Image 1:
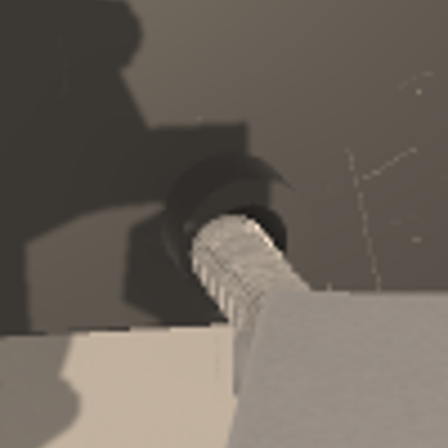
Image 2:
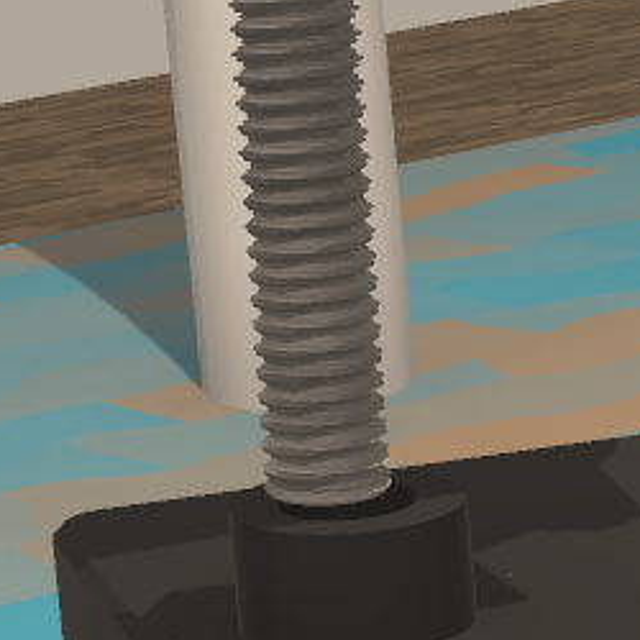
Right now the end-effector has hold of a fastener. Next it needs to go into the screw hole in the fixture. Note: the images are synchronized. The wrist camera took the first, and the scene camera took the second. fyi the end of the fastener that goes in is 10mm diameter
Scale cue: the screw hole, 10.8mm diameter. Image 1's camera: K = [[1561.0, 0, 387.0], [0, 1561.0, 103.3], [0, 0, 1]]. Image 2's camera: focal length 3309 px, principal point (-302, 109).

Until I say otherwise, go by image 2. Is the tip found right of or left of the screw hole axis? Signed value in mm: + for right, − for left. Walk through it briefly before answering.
Tip at (328, 489), screw hole at (346, 500)
Gap along the axis ≈ 0.2 mm
Pushed straight in, it lands at (328, 492)
Its miss has a component of 17.2 px left
Scale that way ≈ 13.22 px/mm
Offset = 17.2 / 13.22 = 1.3 mm
Final answer: -1.3

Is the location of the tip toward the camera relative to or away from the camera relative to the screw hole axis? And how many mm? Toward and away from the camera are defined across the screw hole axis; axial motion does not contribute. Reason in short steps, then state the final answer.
Image 2: tip at (328, 489), screw hole at (346, 500)
Image 1: tip at (227, 249), screw hole at (247, 243)
Let g be the gap along the axis, d the offset away from image 2's camera, and s the offset to the right in image 2
s ≈ -1.3 mm
In image 2 it looks 0.9 mm out along the axis: 0.96 g + 0.27 d = 0.9
In image 1 it looks -1.0 mm out along the axis: 0.49 g - 0.71 d - 0.5 s = -1.0
Solving: g = 0.2 mm, d = 2.5 mm
Final answer: Away, 2.5 mm

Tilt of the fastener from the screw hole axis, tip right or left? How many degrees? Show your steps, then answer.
Tip at (328, 489)
30 mm back along its center line: (300, 107)
If it were straight, that would be at (293, 107)
The difference has a component of 7.1 px right
At about 13.37 px/mm, that's 7.1 / 13.37 = 0.5 mm
Its rear end leans asin(0.5 / 30) = 1° that way, so its tip points left
Final answer: Left, 1°

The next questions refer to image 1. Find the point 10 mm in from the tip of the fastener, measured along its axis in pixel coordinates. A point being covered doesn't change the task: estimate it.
(250, 280)

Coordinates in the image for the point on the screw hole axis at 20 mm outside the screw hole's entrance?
(298, 310)

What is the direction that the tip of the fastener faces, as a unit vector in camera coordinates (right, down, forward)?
[-0.38, -0.29, 0.88]

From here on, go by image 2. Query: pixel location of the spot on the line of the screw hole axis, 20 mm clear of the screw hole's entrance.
(323, 244)

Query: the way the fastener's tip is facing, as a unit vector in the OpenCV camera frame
[0.10, 0.99, 0.14]

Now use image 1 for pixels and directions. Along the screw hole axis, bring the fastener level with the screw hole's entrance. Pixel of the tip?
(226, 248)
